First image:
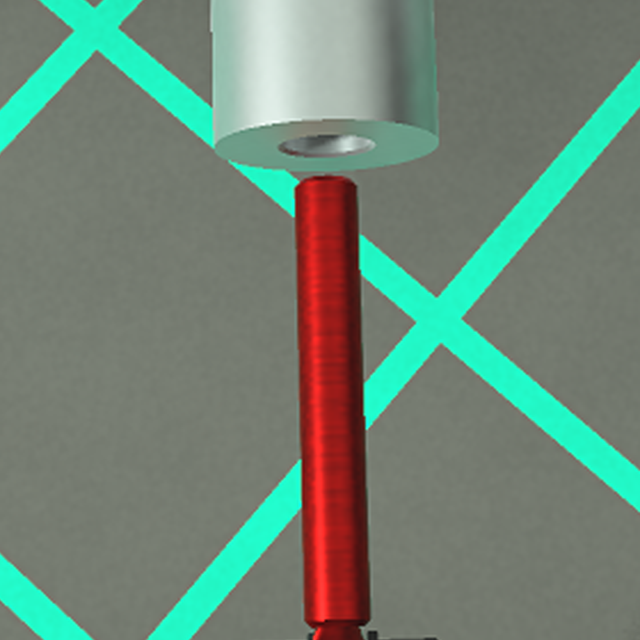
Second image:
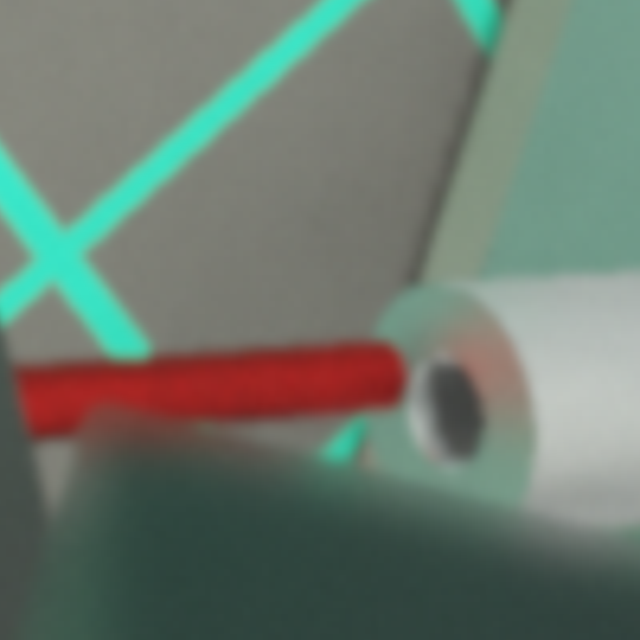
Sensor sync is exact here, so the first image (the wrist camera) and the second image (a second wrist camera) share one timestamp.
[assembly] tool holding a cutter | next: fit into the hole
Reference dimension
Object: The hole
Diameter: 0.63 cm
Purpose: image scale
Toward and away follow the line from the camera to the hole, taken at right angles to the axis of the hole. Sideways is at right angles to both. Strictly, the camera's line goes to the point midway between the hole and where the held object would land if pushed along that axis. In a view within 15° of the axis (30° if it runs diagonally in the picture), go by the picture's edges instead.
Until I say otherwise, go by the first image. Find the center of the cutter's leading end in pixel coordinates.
(325, 180)

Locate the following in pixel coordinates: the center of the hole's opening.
(326, 146)

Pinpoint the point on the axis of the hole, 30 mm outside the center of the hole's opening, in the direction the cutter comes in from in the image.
(338, 592)

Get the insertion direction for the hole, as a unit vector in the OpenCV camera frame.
[-0.03, -0.96, 0.29]

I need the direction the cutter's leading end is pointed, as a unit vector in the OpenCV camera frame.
[-0.03, -0.96, 0.29]

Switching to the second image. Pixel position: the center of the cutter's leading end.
(389, 374)

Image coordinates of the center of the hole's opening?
(446, 412)

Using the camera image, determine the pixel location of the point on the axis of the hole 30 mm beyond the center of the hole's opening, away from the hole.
(54, 448)

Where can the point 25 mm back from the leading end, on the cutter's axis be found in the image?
(69, 399)

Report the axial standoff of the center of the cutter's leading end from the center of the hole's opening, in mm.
1.5 mm

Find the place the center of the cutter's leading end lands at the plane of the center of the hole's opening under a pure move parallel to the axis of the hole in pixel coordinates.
(407, 373)

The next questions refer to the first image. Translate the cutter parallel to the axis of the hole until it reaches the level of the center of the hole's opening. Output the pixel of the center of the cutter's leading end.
(325, 159)

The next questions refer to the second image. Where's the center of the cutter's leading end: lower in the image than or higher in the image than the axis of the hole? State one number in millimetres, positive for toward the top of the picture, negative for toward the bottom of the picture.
2.6

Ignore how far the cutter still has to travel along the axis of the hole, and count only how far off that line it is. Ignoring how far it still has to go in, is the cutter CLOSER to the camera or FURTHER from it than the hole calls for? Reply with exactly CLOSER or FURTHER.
FURTHER

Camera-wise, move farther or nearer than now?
Nearer
